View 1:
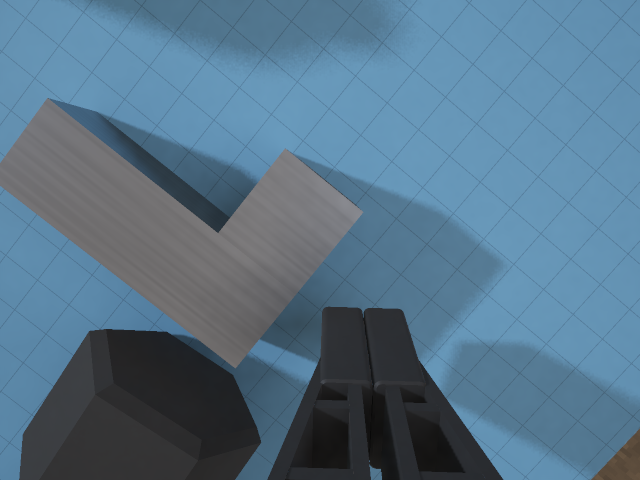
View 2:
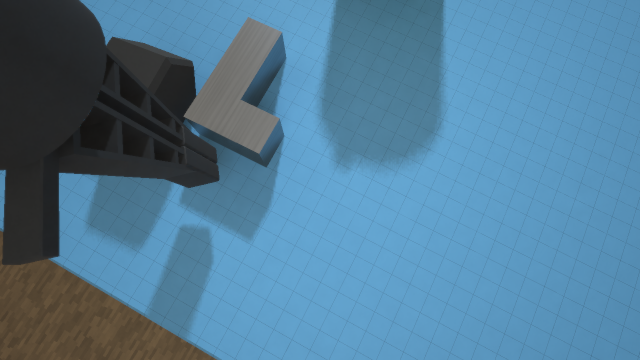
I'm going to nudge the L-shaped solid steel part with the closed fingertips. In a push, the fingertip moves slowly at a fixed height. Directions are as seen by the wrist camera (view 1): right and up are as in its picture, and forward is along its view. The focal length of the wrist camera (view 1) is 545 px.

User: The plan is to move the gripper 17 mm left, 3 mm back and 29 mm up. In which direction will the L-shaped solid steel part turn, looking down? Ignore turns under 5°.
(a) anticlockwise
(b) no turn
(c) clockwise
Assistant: a
